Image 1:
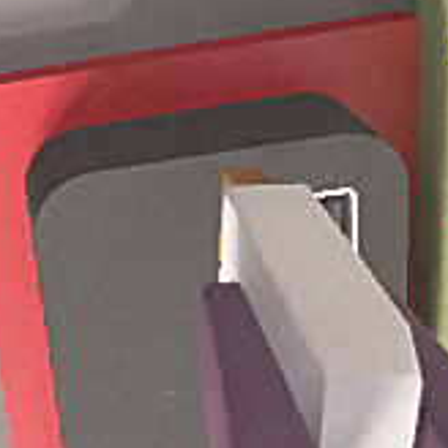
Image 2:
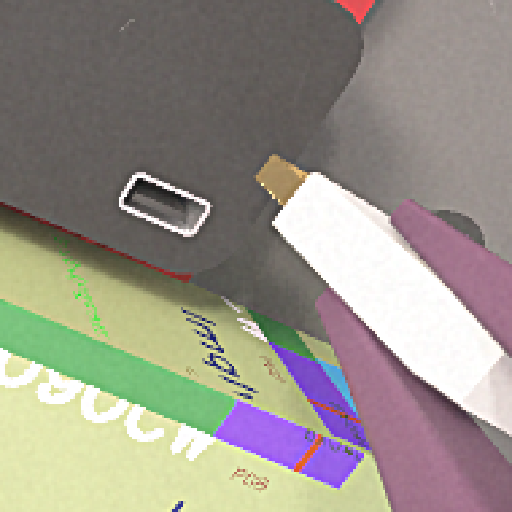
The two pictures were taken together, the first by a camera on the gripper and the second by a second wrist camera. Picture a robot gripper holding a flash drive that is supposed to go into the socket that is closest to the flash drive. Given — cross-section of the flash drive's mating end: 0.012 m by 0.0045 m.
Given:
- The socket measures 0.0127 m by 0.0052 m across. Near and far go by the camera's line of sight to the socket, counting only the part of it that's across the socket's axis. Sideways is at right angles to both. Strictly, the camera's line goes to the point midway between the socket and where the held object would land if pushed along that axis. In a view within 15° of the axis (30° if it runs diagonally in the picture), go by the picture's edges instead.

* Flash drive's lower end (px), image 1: (239, 212)
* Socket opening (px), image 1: (331, 239)
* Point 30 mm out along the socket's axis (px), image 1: (421, 353)
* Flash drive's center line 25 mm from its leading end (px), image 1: (290, 306)
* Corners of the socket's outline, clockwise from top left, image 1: (310, 198), (351, 192), (352, 278), (313, 284)
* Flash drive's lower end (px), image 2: (294, 184)
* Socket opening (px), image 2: (164, 205)
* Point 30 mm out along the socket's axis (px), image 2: (240, 319)
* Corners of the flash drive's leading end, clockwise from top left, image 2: (272, 152), (335, 190), (316, 215), (253, 177)
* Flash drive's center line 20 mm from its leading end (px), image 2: (369, 254)
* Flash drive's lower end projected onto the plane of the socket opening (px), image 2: (268, 155)
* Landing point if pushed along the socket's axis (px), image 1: (222, 185)
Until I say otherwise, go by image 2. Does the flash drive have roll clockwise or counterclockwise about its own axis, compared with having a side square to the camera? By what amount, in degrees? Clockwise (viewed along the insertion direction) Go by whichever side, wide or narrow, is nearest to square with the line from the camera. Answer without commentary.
Counterclockwise, 11°
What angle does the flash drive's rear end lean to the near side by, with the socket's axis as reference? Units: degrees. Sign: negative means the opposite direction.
0
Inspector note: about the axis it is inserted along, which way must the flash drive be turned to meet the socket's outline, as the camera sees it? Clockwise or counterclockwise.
counterclockwise
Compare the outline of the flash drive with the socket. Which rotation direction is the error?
Clockwise
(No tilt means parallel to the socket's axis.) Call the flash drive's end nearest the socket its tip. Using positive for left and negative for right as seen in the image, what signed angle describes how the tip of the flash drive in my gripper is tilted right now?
3°
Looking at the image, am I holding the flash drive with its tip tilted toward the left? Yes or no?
Yes
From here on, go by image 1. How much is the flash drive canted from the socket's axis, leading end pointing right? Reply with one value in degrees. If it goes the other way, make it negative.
3
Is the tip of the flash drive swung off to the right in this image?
Yes.
